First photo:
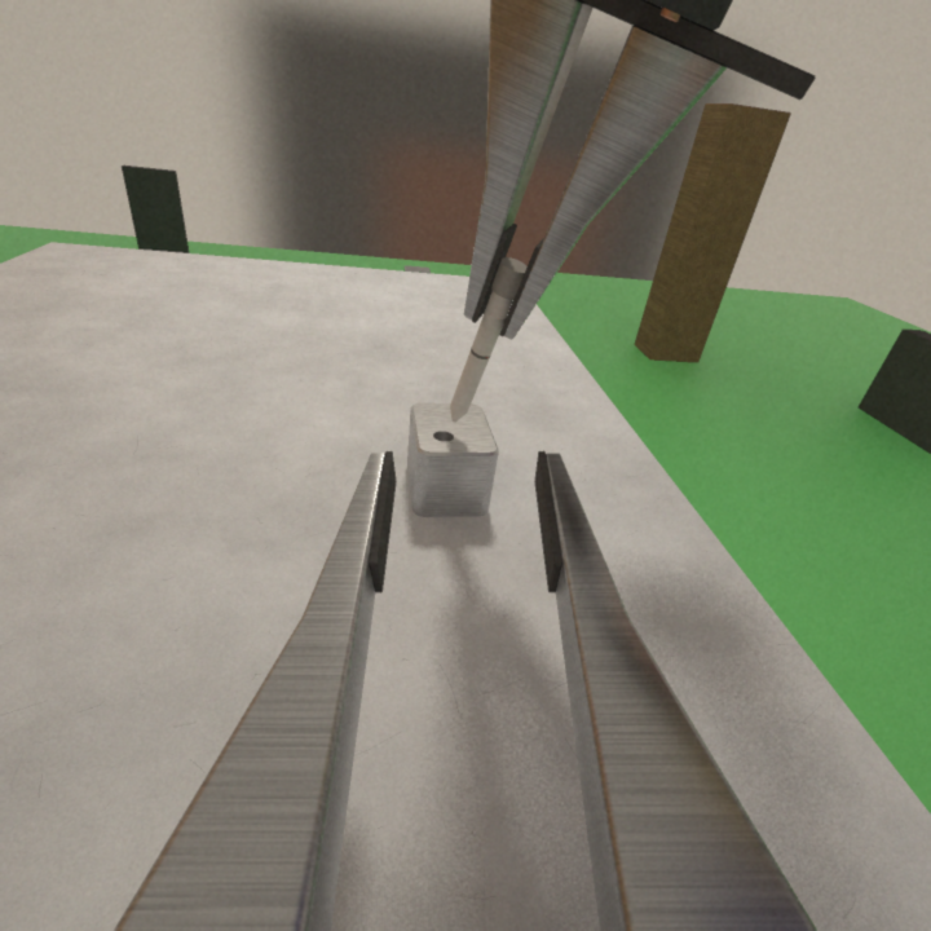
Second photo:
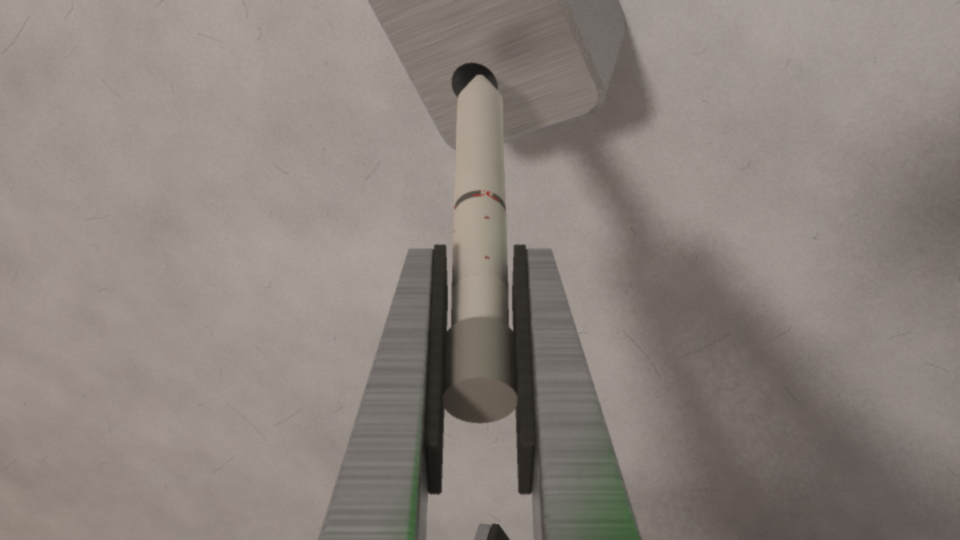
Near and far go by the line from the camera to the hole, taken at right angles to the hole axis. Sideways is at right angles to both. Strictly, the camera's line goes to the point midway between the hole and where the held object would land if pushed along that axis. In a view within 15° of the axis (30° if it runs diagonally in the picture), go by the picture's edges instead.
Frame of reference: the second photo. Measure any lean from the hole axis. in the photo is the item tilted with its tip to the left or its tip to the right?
left

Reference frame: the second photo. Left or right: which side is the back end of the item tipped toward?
Right

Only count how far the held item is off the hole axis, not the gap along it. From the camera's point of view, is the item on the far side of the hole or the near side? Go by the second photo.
The near side
